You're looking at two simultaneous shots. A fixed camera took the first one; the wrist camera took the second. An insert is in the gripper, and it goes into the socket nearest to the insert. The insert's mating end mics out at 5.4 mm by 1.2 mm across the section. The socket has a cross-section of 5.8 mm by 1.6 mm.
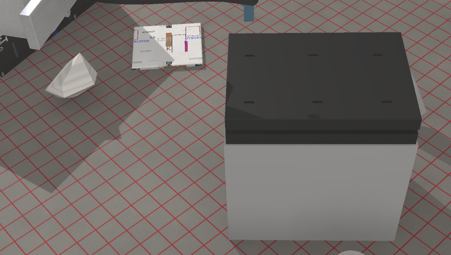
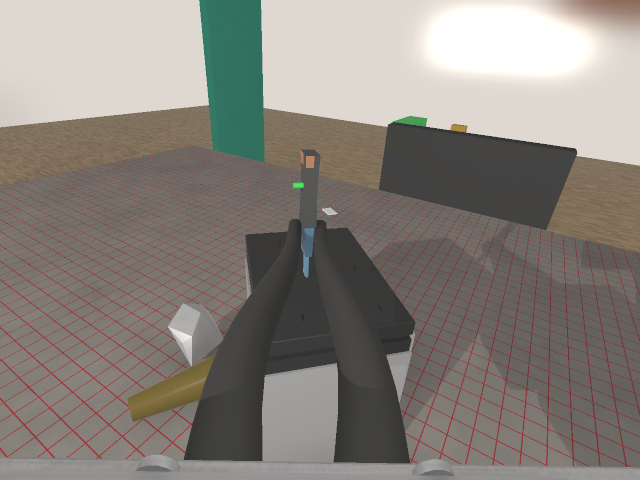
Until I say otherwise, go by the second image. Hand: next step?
It's lined up and straight, so slide it straight in.
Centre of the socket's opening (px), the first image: (249, 55)
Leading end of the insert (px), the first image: (249, 20)
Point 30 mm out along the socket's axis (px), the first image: (249, 11)
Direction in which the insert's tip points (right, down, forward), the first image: [0.03, 0.69, 0.72]
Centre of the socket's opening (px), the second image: (303, 317)
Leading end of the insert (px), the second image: (305, 274)
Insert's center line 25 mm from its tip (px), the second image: (307, 220)
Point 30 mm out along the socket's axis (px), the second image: (306, 261)
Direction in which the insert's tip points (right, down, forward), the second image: [-0.05, 0.88, 0.47]
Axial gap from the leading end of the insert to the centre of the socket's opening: 23.9 mm
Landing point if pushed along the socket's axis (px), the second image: (303, 318)
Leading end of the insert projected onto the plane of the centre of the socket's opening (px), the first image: (249, 55)
